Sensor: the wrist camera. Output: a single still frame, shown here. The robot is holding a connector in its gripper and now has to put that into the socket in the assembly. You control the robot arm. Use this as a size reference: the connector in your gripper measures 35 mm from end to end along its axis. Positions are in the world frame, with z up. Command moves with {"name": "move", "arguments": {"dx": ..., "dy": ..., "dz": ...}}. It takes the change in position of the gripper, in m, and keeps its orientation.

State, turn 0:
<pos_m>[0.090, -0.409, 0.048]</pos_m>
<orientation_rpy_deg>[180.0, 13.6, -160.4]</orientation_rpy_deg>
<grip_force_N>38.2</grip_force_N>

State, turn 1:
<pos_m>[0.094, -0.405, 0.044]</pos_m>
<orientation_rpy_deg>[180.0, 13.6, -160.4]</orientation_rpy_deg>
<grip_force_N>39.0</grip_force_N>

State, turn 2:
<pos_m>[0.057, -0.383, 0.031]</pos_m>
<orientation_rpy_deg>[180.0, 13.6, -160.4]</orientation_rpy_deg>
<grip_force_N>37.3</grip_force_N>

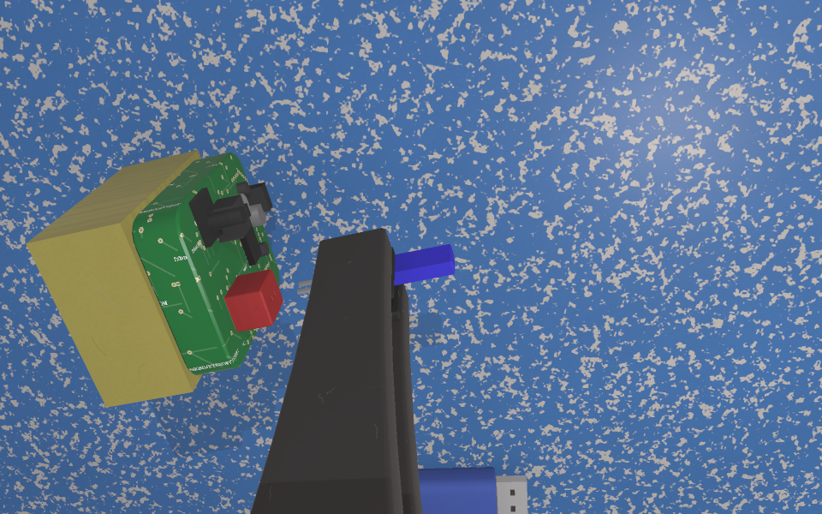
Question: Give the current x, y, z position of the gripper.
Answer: [0.057, -0.383, 0.031]
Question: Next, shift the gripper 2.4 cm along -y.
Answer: {"name": "move", "arguments": {"dx": 0.000, "dy": -0.024, "dz": 0.000}}
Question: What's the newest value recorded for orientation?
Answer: [180.0, 13.6, -160.4]
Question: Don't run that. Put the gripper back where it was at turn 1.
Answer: {"name": "move", "arguments": {"dx": 0.037, "dy": -0.022, "dz": 0.013}}
